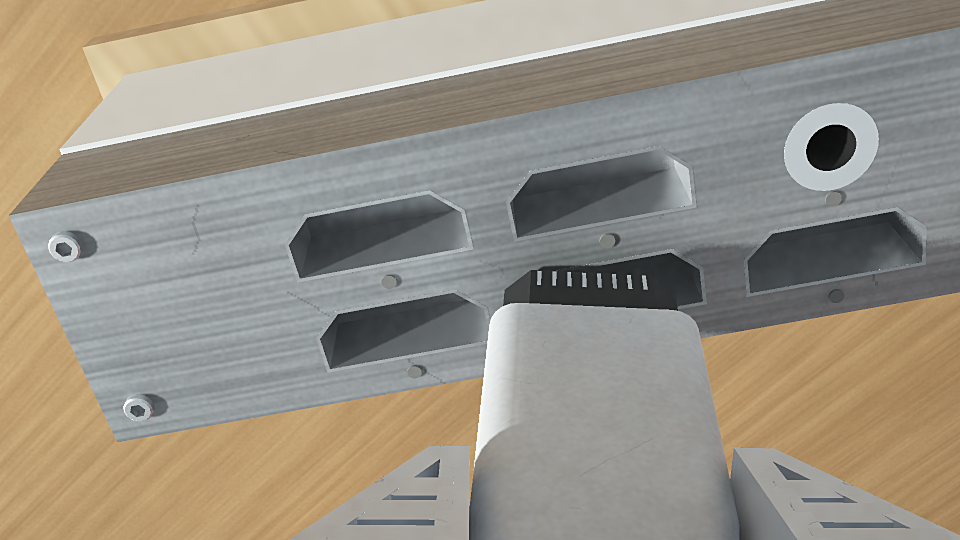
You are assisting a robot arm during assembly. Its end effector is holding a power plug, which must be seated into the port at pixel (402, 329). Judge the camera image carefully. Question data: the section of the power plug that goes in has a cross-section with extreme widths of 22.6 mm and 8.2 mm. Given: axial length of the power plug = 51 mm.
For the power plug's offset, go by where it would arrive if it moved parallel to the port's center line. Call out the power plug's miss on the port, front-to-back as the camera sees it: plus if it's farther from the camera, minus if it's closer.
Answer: -4 mm

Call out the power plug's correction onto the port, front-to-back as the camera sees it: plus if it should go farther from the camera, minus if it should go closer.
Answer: +4 mm

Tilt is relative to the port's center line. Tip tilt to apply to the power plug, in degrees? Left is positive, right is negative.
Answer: +5°

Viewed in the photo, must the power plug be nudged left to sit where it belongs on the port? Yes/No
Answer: Yes

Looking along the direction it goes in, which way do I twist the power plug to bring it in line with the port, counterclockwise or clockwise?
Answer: Twist it 12° counterclockwise.
